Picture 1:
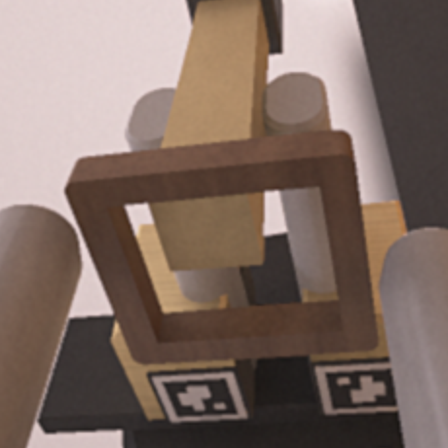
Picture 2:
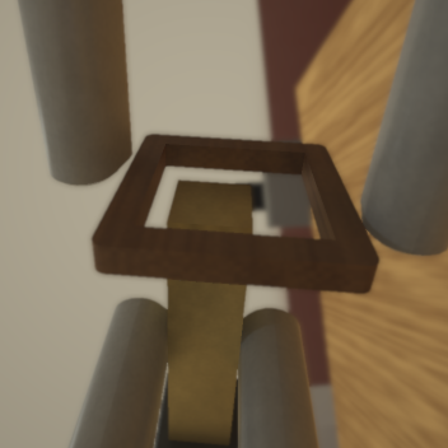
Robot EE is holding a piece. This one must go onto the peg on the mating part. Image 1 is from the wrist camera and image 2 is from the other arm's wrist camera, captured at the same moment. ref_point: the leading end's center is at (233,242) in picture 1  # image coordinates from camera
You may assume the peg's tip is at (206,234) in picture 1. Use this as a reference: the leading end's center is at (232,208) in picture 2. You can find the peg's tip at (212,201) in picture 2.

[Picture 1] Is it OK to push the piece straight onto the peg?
Yes. It's lined up and straight, so push it straight on.
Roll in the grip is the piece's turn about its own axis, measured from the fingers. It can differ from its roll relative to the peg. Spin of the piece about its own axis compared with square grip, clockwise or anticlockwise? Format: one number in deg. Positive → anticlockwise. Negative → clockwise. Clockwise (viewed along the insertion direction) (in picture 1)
12.3
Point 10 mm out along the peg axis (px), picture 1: (196,310)
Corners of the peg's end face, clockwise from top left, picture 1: (146,202), (246,192), (263,264), (170,271)
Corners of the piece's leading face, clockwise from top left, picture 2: (147,154), (320,165), (374,297), (90,275)
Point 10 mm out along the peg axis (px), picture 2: (215,139)
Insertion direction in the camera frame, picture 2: [-0.04, 0.89, 0.46]
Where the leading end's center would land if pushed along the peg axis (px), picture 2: (232,209)
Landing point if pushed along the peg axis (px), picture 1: (233,241)
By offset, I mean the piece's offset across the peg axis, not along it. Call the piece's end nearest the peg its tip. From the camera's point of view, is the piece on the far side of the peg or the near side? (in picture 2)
The near side
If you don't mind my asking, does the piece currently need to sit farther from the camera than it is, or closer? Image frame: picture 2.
farther
